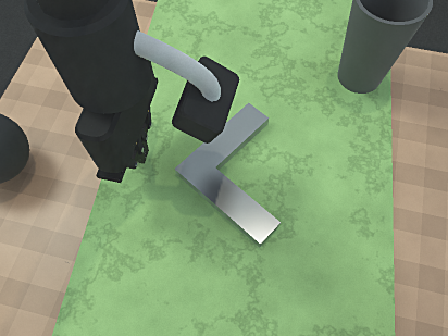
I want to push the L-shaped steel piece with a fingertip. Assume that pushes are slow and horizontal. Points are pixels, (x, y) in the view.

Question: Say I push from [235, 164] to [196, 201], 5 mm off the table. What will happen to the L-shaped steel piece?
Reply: It slides along with almost no turn.
